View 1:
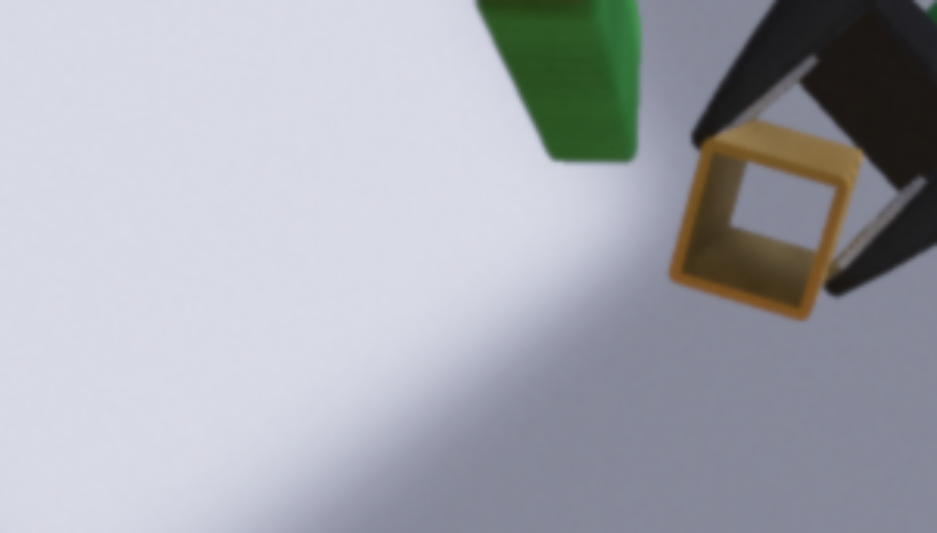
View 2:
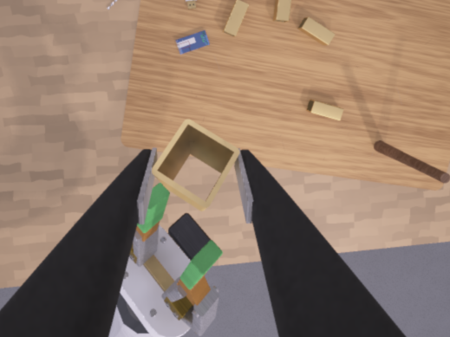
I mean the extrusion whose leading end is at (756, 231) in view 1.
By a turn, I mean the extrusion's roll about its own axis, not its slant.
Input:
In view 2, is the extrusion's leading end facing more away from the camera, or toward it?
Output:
away

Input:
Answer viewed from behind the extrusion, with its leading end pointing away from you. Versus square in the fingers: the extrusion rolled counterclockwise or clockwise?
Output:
clockwise

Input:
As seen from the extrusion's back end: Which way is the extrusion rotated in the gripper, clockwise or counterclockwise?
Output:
clockwise
